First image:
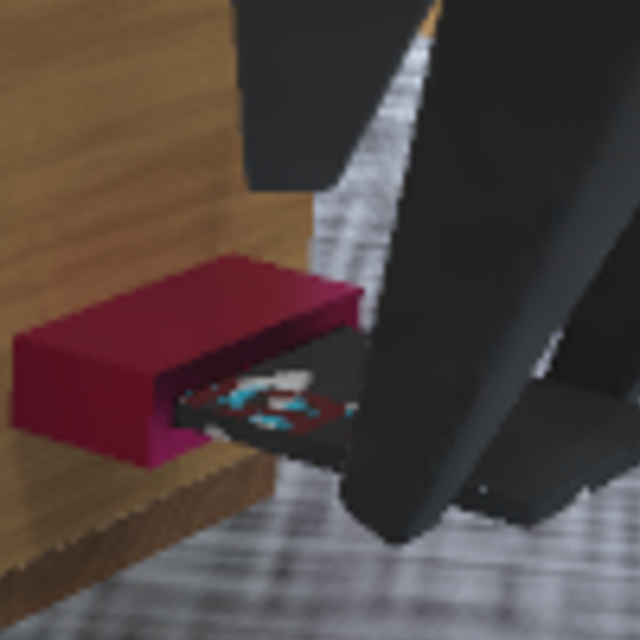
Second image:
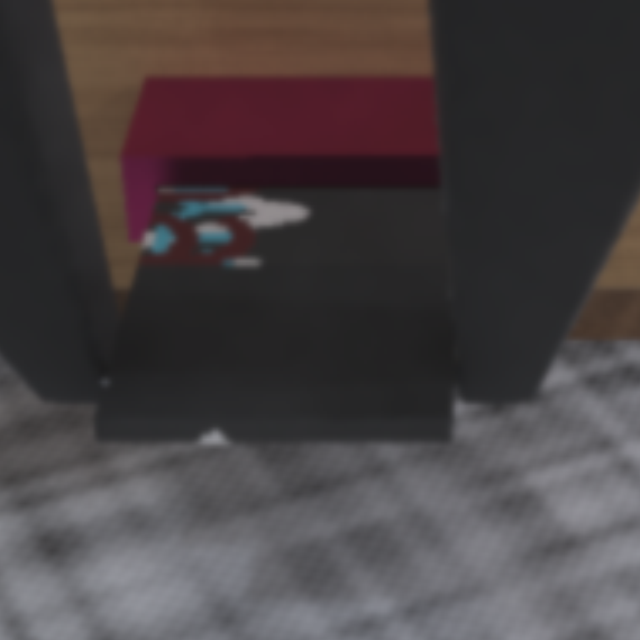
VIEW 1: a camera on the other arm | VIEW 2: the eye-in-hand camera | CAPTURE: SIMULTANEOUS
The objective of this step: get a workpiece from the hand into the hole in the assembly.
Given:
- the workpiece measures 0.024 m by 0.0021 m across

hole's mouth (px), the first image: (261, 374)
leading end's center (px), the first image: (263, 373)
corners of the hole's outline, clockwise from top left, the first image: (171, 398), (345, 322), (343, 352), (170, 430)
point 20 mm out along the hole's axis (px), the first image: (473, 433)
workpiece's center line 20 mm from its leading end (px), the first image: (475, 433)
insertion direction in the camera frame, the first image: [-0.84, -0.18, 0.51]
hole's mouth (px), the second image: (314, 199)
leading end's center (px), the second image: (314, 199)
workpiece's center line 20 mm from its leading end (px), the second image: (290, 336)
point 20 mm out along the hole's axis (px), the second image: (290, 336)
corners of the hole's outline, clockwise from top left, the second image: (155, 184), (472, 184), (473, 214), (158, 214)
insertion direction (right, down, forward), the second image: [0.00, -0.52, 0.85]
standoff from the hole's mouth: 0.2 mm
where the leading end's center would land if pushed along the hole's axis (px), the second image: (315, 198)
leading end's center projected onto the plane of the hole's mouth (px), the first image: (261, 373)

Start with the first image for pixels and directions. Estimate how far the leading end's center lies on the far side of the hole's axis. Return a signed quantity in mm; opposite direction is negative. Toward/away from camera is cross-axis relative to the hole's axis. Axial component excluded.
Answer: 0.0

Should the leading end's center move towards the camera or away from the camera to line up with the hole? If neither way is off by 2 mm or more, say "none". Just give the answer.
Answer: none

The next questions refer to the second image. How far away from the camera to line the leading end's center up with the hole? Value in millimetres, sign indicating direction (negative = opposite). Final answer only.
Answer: 0.1
